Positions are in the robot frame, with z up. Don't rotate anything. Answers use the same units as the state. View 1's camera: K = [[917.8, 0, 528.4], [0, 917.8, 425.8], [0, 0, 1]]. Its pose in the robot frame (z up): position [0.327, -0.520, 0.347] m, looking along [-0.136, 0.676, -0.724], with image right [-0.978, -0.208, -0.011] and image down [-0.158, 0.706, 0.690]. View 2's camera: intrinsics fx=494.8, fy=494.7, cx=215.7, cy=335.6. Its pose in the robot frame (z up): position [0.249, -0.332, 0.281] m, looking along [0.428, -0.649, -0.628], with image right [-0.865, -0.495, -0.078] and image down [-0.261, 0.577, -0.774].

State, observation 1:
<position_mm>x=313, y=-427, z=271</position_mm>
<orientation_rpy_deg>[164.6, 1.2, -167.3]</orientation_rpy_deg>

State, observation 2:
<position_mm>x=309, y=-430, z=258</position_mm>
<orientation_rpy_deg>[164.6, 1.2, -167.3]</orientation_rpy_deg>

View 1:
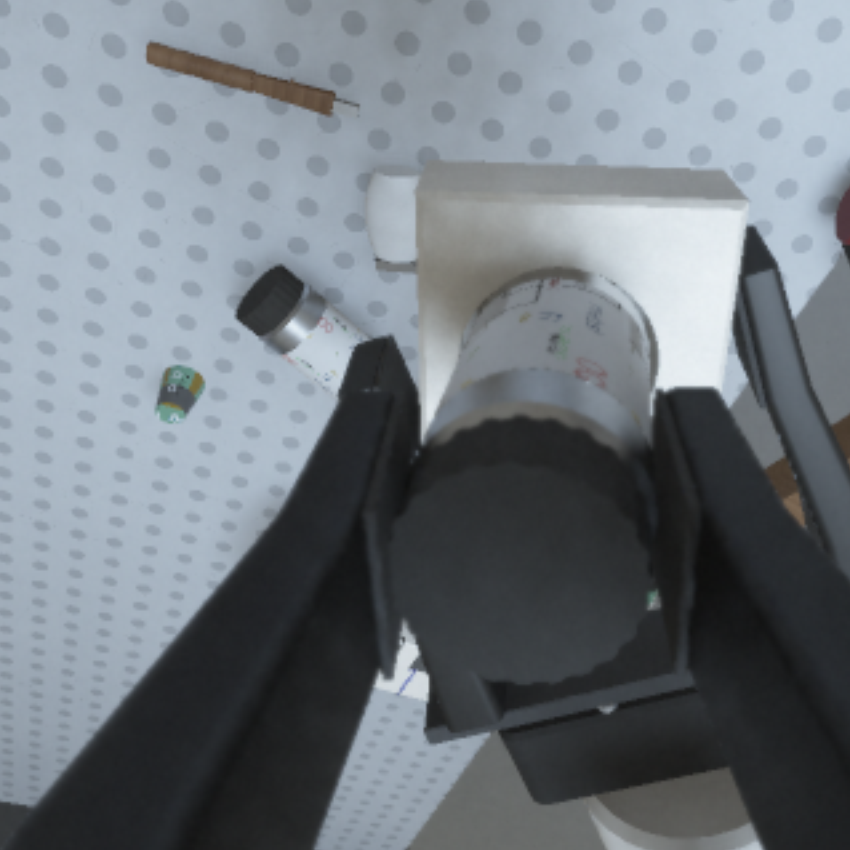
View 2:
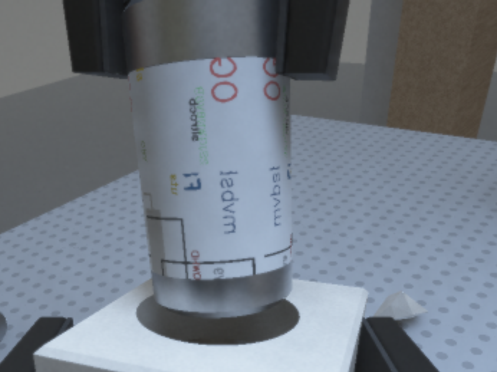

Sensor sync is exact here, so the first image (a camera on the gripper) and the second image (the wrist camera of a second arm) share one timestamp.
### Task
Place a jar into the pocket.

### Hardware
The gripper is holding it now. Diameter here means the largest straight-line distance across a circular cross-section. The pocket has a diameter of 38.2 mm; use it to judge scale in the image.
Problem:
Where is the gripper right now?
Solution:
x=309, y=-430, z=258

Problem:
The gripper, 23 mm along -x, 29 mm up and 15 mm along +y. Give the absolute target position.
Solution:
x=286, y=-415, z=287

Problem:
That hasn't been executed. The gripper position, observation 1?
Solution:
x=313, y=-427, z=271
